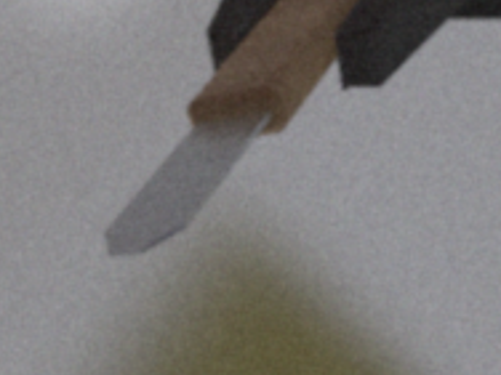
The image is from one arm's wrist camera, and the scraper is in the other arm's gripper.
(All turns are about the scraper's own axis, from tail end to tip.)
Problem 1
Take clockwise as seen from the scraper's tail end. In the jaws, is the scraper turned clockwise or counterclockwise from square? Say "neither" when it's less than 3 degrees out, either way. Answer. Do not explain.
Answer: Clockwise

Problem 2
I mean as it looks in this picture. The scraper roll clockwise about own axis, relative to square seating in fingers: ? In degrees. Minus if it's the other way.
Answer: -12

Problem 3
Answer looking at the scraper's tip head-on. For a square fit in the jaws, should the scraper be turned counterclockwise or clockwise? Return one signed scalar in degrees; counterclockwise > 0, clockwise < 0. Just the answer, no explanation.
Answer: -12
